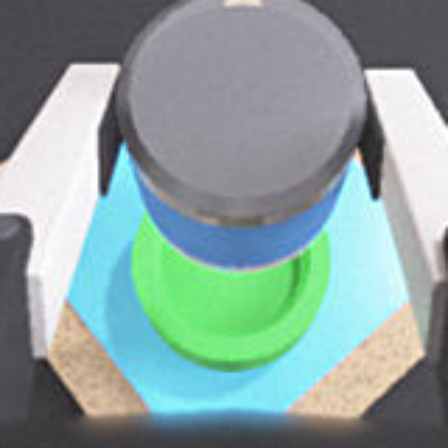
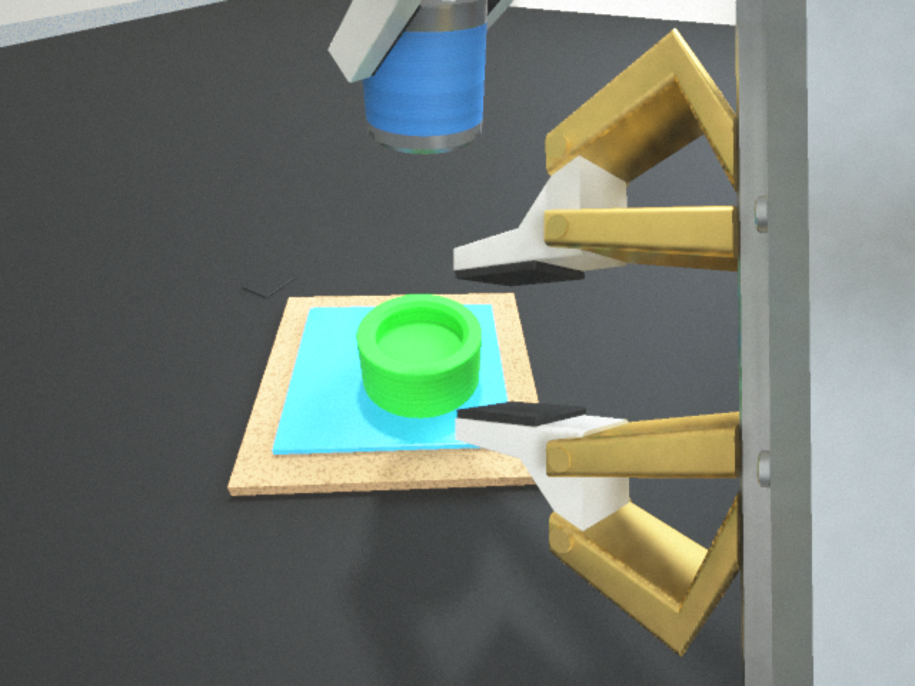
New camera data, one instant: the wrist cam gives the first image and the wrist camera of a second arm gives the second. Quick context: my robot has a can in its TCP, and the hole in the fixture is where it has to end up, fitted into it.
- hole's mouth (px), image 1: (231, 256)
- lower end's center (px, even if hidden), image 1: (239, 176)
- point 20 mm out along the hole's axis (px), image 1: (231, 236)
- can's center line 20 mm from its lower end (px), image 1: (240, 135)
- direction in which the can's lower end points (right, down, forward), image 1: [-0.02, 0.40, 0.92]
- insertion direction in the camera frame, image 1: [-0.02, 0.40, 0.92]
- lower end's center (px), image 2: (425, 134)
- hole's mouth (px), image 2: (419, 330)
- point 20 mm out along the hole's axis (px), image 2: (417, 290)
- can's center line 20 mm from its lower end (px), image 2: (423, 61)
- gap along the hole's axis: 79 mm
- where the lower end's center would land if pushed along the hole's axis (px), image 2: (430, 332)
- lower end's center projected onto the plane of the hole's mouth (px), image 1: (238, 273)
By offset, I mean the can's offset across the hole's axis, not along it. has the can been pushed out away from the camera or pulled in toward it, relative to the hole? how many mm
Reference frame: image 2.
pulled in toward the camera, 2 mm
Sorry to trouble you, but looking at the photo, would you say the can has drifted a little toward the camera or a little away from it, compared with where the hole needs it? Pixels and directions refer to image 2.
toward
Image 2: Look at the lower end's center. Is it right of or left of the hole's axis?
right
